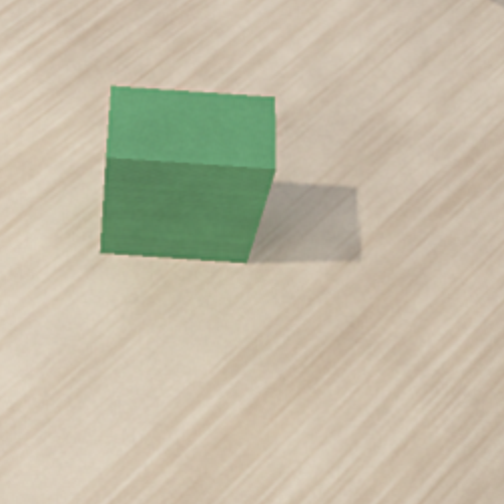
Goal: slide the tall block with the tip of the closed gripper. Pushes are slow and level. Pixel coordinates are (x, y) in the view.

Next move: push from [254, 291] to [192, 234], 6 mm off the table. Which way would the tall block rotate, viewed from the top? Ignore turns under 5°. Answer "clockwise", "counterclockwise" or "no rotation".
counterclockwise
